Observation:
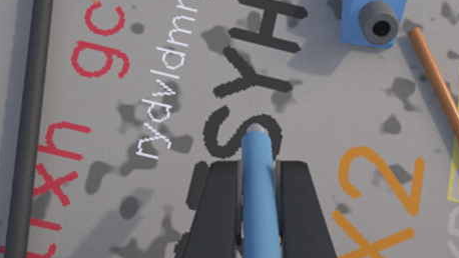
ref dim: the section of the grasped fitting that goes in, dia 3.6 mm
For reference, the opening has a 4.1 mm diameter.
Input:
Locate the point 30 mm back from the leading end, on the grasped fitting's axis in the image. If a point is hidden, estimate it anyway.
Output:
(260, 230)
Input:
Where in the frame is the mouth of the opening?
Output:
(381, 29)
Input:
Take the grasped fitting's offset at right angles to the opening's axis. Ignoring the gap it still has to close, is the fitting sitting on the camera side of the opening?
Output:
No
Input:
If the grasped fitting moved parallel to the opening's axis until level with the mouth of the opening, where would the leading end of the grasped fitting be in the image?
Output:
(252, 71)
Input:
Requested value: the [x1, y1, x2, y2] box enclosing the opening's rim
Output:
[372, 21, 389, 37]
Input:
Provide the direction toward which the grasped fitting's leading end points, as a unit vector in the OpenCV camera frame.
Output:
[-0.03, -0.55, 0.83]
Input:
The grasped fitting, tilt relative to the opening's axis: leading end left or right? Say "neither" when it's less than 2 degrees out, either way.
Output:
neither
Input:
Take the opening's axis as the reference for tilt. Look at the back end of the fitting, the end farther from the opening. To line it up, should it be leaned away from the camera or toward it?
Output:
Toward it
